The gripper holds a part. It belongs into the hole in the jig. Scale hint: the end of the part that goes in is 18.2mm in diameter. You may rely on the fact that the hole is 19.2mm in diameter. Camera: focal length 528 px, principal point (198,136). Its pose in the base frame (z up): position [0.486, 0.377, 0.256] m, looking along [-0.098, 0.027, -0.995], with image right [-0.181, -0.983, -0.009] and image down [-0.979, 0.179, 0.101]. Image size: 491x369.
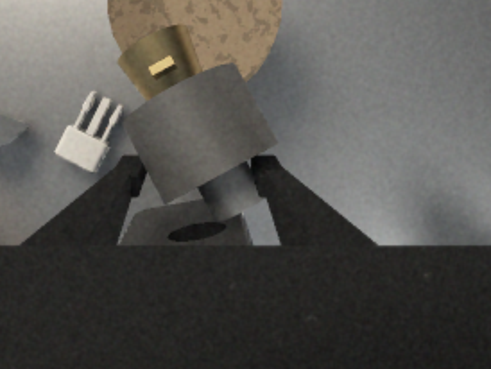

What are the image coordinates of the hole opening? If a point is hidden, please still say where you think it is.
(197,231)
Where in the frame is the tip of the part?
(241,210)
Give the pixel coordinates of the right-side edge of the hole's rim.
(226,226)
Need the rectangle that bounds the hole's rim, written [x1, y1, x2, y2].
[167, 222, 226, 241]
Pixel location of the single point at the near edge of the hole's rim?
(197,240)
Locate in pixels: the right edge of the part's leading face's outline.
(264,197)
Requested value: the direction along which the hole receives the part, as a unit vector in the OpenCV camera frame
[0.18, 0.98, 0.10]
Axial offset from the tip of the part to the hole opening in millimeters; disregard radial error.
4 mm
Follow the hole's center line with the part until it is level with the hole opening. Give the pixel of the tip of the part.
(243,222)
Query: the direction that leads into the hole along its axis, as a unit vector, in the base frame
[-1.00, 0.00, 0.00]
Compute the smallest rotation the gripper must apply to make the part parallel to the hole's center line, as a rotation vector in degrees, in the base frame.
[0, -10, -18]
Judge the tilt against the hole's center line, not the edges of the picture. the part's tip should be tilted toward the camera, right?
no
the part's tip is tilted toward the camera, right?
yes
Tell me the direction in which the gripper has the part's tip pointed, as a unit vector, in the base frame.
[-0.94, -0.31, 0.17]
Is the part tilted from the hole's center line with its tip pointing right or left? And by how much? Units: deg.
right, 18°
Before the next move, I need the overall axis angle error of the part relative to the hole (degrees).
21°
